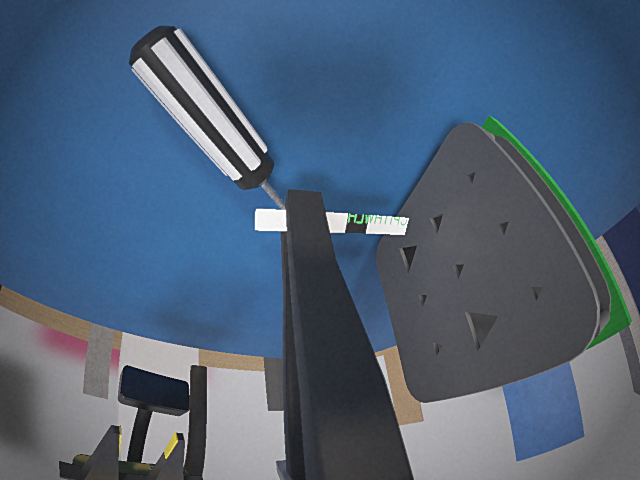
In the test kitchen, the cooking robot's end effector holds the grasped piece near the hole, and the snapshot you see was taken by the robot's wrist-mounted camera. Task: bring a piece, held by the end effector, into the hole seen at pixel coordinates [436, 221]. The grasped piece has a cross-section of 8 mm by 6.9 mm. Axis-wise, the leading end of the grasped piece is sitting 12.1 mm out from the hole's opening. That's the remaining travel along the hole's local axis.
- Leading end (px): [403, 224]
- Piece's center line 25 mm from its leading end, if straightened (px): [353, 220]

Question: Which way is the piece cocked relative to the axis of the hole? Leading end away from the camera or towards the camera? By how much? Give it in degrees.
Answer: 3 degrees away

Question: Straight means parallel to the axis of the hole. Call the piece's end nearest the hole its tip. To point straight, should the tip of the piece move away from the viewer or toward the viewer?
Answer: toward
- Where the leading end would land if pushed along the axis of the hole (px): [424, 226]

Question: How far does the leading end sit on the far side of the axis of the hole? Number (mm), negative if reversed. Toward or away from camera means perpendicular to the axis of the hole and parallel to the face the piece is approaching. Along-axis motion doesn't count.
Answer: 8.6

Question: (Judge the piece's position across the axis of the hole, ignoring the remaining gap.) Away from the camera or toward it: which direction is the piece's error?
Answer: Away from the camera.
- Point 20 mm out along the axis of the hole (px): [400, 218]

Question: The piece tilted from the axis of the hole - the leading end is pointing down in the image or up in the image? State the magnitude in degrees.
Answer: 1 degree up

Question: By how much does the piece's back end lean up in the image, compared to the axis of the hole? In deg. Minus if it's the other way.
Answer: -1
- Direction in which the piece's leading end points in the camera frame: [0.95, 0.02, 0.32]
